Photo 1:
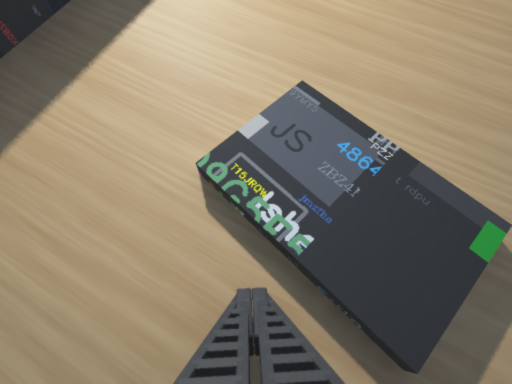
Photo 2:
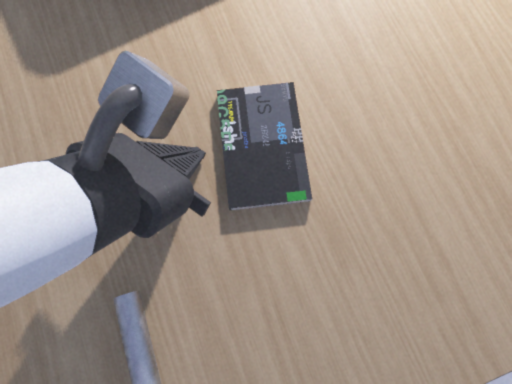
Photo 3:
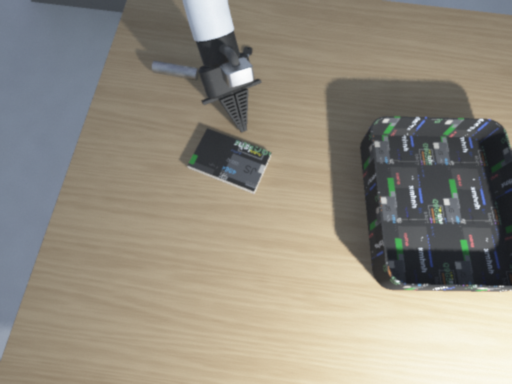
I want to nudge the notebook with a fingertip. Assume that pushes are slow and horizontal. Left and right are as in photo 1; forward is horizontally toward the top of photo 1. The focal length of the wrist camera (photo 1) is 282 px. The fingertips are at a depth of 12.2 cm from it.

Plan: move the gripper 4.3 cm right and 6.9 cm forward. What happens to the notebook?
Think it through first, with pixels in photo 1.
The push goes from (251, 295) to (333, 159).
In photo 1, it goes mostly up.
The center of mass is at (343, 197).
The push's line passes left of the center of mass.
Pushing up, left of the center of mass, turns it clockwise.
Answer: It slides, and turns clockwise by about 25° (seen from above).

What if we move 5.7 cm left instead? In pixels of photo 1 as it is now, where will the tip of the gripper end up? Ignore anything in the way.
(118, 295)

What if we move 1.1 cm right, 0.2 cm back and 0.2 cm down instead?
(276, 300)
